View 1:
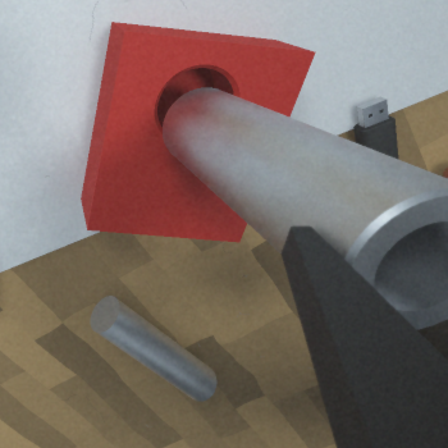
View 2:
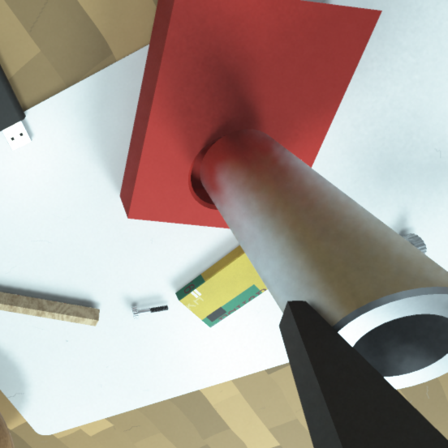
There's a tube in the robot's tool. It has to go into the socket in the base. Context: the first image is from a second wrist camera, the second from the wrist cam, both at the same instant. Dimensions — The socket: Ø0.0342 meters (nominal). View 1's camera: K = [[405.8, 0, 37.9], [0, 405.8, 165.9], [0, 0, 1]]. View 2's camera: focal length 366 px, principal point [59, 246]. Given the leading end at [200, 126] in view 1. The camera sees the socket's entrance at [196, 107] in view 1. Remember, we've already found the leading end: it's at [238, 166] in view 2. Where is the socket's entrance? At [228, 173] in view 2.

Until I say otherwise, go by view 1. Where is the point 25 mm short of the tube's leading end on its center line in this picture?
[228, 144]
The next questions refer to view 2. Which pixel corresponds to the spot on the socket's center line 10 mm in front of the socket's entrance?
[236, 180]
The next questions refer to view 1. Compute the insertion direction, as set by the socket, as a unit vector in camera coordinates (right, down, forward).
[-0.01, -0.45, 0.90]
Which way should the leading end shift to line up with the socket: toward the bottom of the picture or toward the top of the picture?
Up
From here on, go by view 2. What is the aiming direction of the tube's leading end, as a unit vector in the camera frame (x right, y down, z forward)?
[0.05, -0.57, 0.82]
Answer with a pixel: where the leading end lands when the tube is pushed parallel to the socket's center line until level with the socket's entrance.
[231, 161]
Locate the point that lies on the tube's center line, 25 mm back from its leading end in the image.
[260, 190]
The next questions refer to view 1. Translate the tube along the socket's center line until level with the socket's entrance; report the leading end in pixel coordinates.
[194, 120]
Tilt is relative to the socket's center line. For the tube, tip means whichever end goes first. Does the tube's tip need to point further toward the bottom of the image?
No
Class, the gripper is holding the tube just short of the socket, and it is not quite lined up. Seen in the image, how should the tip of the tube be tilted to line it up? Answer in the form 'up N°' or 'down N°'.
up 5°
